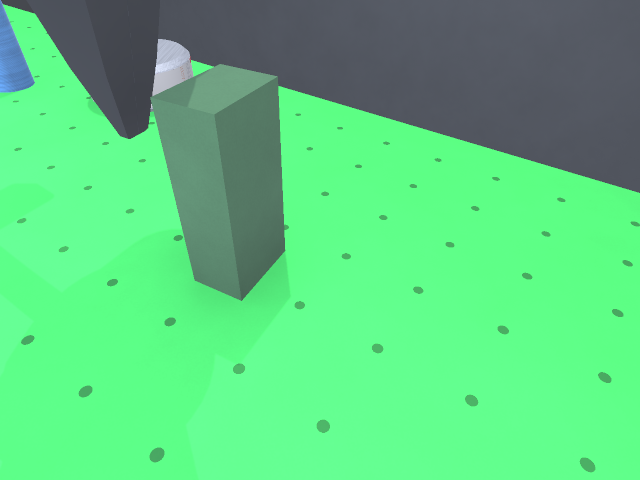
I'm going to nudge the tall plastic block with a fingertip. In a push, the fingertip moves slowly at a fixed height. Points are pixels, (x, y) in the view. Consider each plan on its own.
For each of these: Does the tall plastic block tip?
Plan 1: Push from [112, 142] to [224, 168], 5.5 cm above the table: Yes
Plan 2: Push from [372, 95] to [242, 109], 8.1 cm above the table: Yes
